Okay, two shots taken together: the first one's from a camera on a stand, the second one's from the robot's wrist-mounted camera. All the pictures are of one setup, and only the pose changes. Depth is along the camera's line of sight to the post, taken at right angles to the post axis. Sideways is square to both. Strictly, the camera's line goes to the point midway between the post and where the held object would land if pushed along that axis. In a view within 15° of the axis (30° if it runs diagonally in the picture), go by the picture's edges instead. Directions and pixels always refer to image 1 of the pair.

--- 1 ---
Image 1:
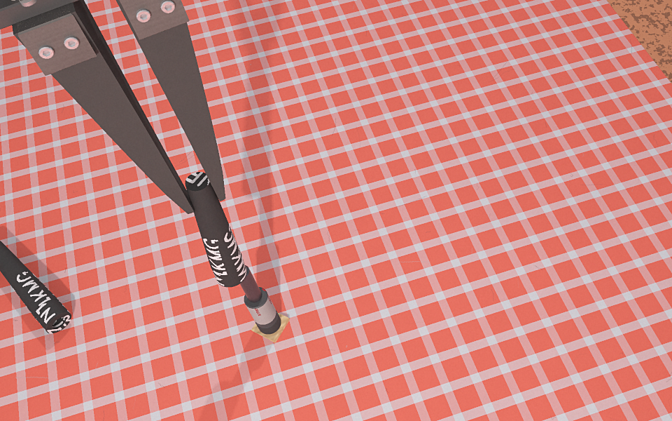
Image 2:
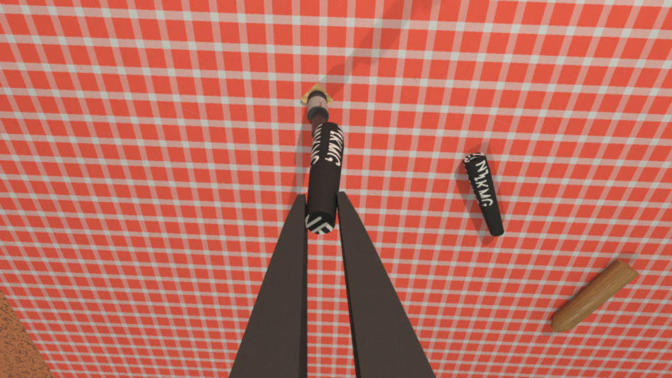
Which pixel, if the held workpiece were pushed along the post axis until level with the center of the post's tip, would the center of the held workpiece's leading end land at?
[231, 275]

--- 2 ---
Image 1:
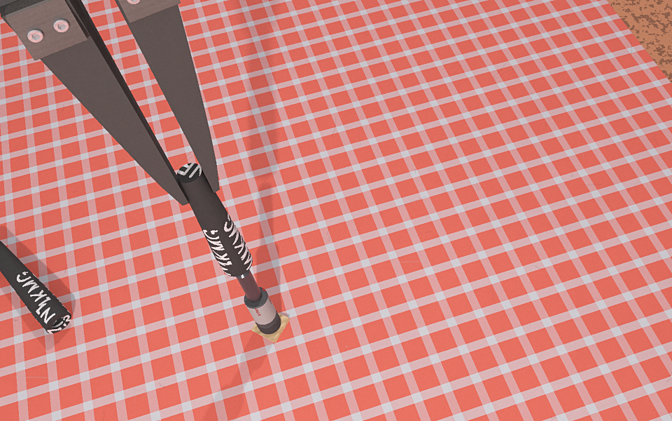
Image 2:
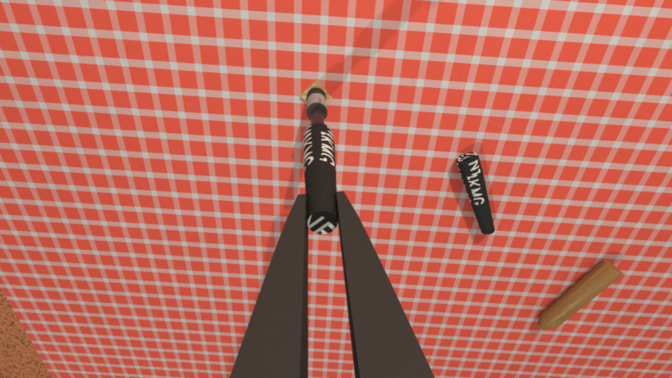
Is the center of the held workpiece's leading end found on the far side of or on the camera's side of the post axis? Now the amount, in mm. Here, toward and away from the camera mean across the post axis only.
0.0 mm
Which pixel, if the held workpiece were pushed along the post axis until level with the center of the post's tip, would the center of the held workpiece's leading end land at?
[241, 270]
